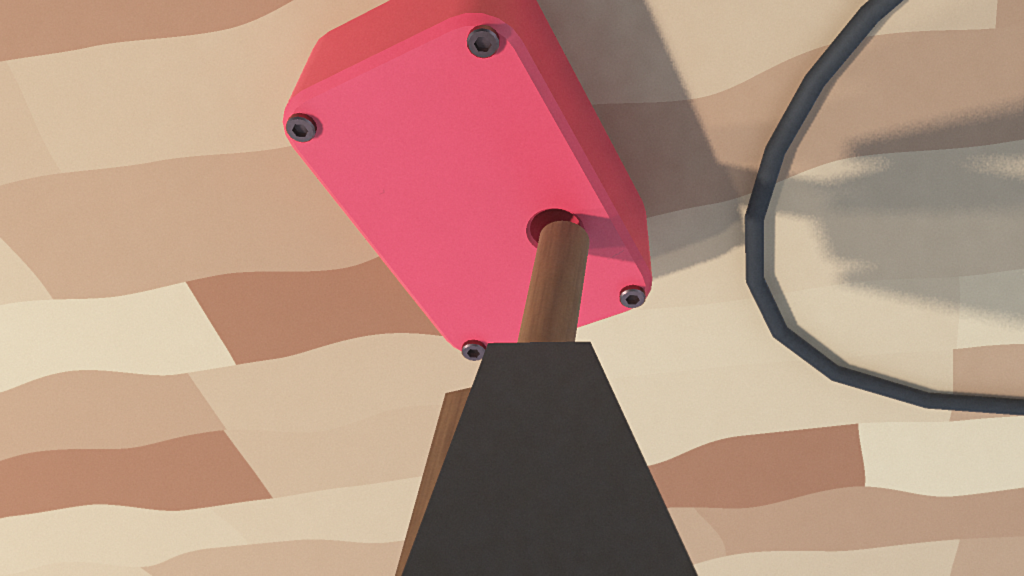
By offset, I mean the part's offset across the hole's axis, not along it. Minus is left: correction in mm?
-2 mm
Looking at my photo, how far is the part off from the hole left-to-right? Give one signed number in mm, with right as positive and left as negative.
+2 mm
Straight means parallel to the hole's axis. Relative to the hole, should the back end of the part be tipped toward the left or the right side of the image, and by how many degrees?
Toward the right side, 6 degrees
